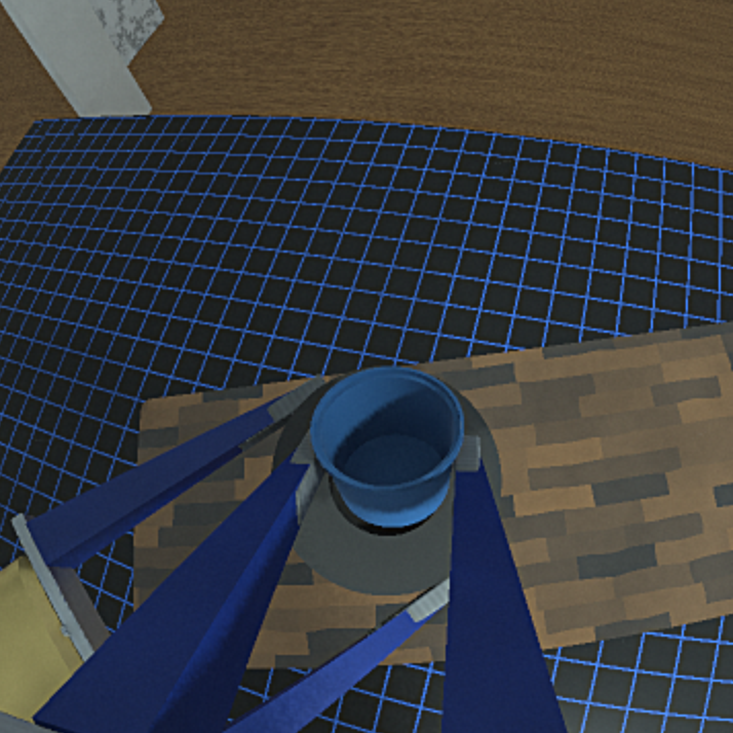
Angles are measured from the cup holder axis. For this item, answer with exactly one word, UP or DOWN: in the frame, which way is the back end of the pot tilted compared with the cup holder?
UP
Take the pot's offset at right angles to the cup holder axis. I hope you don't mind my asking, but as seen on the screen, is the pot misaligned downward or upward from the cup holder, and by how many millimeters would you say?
Downward, 1.6 mm
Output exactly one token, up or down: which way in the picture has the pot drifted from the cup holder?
down
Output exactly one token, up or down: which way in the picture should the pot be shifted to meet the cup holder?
up
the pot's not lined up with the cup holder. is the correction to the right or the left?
to the left
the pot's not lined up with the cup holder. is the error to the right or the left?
to the right
